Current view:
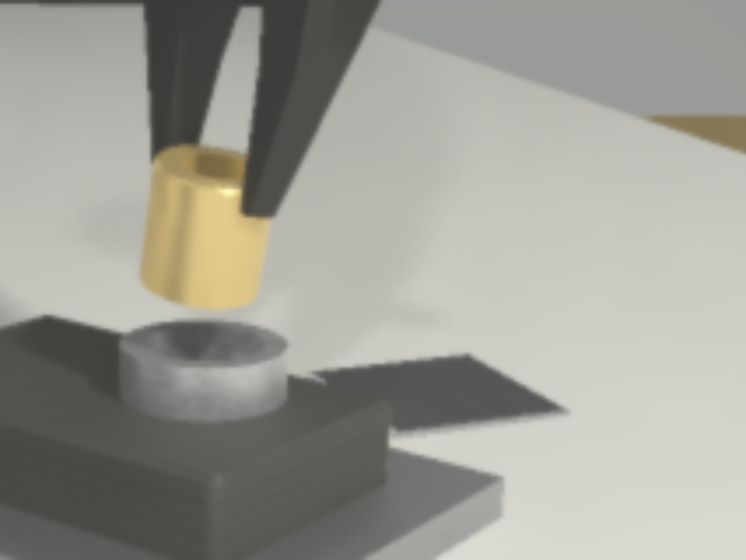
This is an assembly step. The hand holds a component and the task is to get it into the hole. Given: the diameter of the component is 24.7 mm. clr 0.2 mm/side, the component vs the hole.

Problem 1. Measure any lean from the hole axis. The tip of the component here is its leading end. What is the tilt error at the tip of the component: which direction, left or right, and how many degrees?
Left, 7.0°
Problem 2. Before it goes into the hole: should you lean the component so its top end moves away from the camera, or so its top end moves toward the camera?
away
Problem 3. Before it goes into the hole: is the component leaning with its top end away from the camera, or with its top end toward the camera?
toward
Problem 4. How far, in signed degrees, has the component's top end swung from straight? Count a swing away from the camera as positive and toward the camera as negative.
-9.3°
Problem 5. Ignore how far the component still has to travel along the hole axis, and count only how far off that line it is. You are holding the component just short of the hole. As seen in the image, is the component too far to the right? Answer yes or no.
No
